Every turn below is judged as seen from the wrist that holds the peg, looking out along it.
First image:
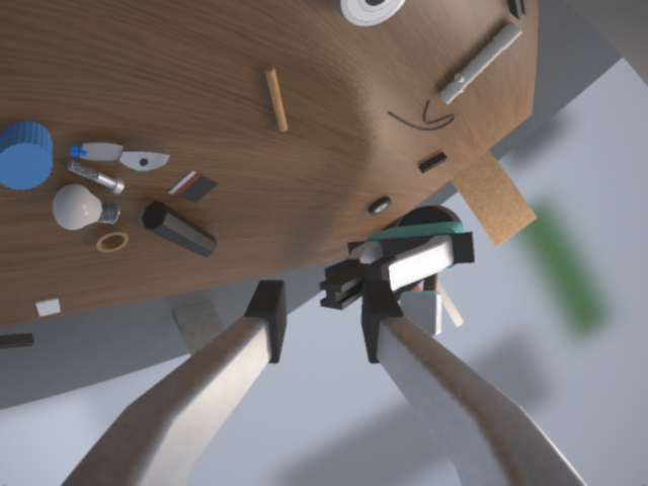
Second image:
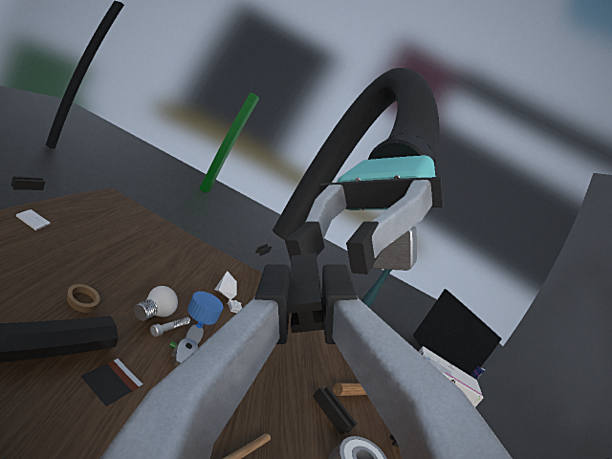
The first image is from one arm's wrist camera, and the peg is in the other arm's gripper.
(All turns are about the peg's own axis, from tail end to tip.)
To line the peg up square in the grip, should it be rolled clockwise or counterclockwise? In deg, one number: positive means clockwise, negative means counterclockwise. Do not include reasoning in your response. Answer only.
+8
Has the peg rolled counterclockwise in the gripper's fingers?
yes
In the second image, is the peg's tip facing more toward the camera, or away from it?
away
